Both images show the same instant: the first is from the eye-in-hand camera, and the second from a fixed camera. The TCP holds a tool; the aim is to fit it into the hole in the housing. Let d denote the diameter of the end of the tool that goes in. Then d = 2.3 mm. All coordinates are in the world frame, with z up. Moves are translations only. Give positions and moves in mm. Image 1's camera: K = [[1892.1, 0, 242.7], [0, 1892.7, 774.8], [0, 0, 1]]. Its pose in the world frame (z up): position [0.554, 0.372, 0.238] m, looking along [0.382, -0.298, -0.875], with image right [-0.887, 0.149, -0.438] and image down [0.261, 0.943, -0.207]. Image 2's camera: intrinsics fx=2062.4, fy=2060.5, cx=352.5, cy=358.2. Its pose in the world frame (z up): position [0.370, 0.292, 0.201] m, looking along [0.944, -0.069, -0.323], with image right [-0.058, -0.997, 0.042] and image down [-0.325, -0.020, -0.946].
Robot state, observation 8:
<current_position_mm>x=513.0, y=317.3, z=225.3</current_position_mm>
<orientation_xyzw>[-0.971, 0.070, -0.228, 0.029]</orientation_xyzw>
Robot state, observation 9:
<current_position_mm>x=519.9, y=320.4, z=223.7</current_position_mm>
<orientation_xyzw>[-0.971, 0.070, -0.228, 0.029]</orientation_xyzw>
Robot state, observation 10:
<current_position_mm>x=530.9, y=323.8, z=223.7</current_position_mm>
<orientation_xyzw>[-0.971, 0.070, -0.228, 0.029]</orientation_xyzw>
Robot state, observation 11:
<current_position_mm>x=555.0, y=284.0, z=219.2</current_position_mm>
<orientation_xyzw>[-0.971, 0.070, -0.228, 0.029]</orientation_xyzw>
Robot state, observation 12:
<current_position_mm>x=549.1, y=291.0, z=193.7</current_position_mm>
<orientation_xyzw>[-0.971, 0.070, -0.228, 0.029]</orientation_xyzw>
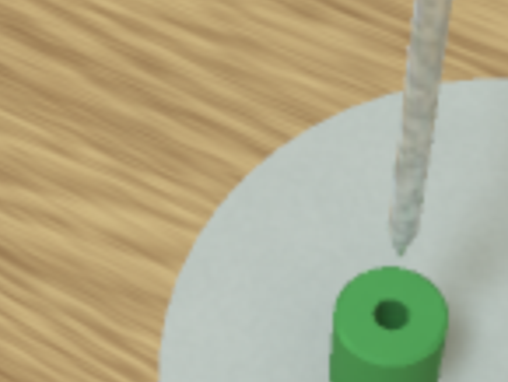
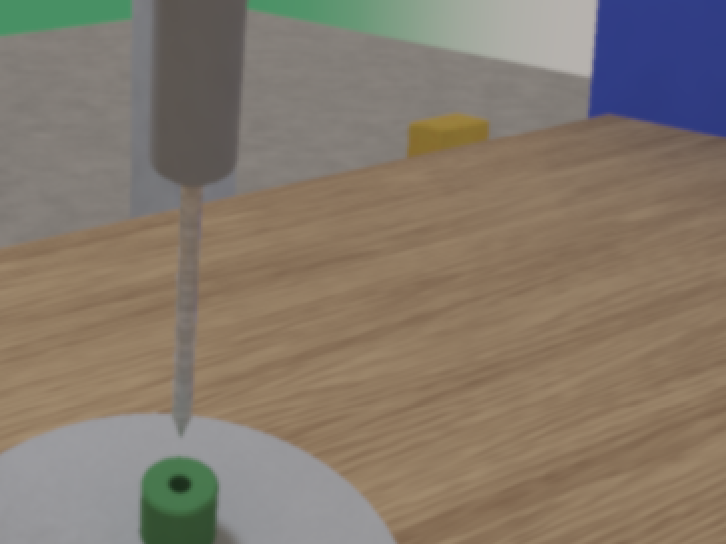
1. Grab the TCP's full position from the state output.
x=549.1, y=291.0, z=193.7
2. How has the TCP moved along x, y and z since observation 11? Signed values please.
x=-5.9, y=7.0, z=-25.5
